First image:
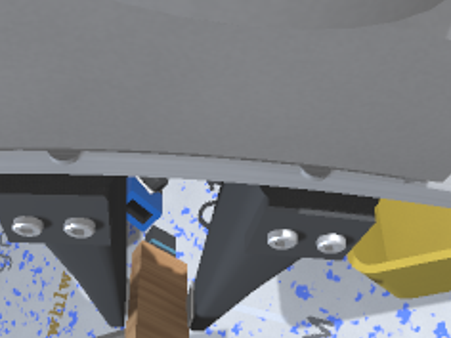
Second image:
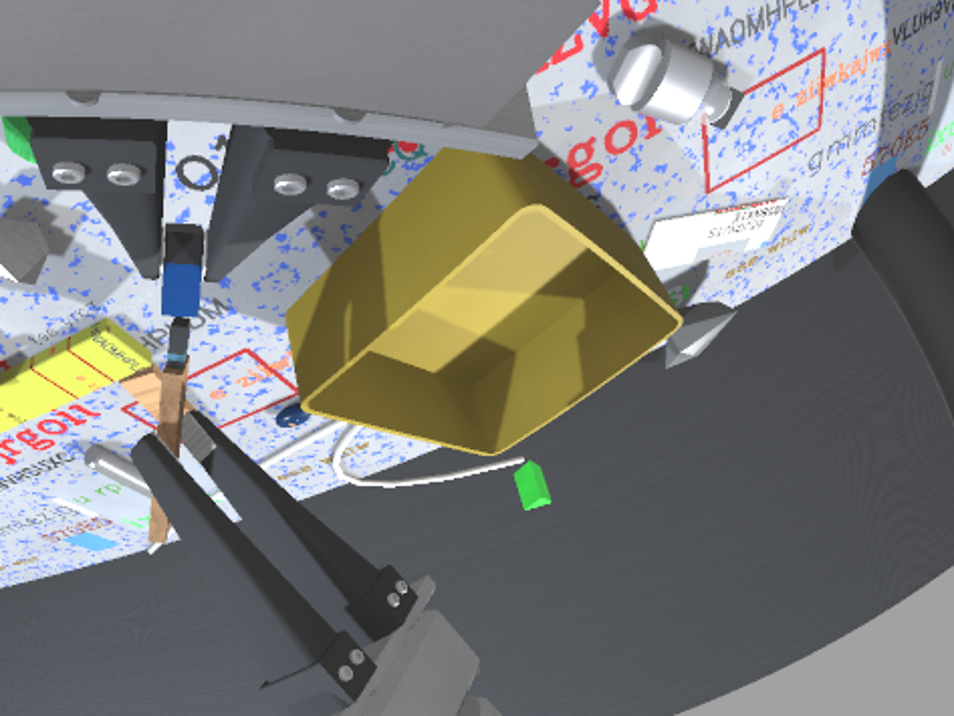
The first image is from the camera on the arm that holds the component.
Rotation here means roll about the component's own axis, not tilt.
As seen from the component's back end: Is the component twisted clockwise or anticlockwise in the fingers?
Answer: clockwise
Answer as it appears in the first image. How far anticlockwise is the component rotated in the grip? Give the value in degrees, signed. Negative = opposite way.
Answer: -29
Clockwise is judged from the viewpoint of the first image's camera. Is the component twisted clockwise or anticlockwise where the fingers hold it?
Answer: clockwise
